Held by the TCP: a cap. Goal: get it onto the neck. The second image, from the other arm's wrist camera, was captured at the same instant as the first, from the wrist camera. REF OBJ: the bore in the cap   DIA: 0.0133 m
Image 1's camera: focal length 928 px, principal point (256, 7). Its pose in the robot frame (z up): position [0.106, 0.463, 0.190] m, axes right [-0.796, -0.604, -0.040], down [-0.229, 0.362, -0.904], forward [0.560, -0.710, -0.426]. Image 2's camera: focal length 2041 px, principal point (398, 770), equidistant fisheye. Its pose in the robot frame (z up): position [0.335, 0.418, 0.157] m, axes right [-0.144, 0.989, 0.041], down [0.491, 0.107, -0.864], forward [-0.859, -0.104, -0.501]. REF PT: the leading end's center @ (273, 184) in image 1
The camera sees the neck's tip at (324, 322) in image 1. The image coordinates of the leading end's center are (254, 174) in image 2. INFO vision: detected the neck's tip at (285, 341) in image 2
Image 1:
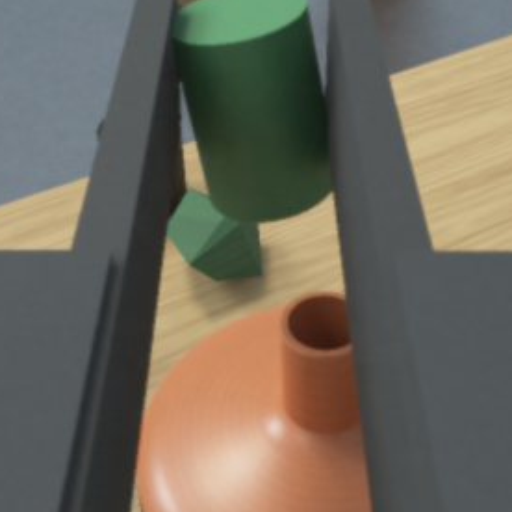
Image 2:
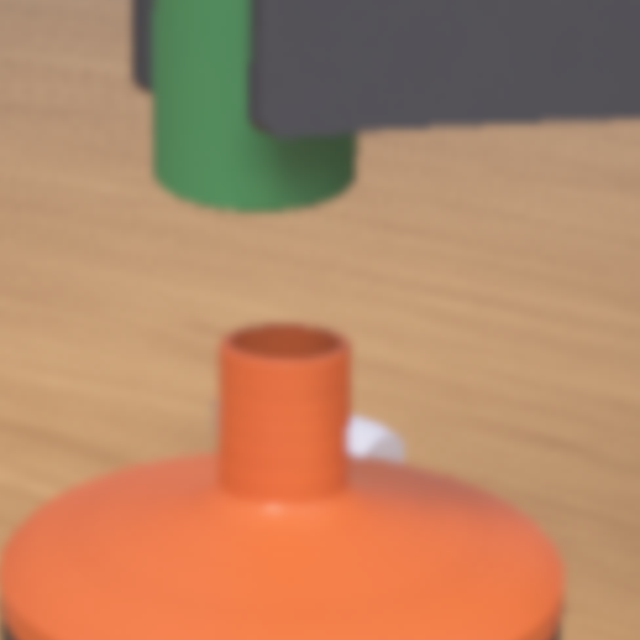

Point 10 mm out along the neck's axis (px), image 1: (324, 263)
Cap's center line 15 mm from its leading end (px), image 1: (252, 84)
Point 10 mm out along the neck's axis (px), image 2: (288, 238)
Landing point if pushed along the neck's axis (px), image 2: (250, 370)
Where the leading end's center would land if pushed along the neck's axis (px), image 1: (277, 289)
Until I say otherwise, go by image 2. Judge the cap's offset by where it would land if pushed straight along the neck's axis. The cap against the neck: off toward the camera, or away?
toward the camera
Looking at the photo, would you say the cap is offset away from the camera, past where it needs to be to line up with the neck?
No
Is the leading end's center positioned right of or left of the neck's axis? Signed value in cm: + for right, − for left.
-0.3
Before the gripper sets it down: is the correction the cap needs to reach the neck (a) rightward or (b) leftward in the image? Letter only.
a
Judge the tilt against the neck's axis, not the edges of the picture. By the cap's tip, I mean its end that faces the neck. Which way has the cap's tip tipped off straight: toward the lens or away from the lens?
Away from the lens, by 9°.
